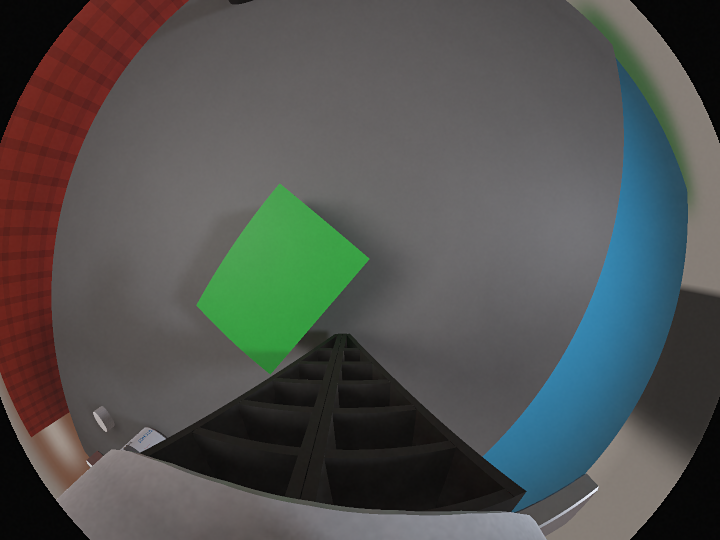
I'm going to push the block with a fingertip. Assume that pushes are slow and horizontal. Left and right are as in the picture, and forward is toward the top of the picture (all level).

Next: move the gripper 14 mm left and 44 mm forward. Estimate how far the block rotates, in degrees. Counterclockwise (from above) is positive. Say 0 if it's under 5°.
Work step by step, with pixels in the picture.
The push goes from (342, 344) to (316, 265).
In the picture, it goes mostly up.
The center of mass is at (283, 279). Projected to the push's height, it's at (289, 277).
The push's line passes right of the center of mass.
Pushing up, right of the center of mass, turns it counterclockwise.
Answer: 28
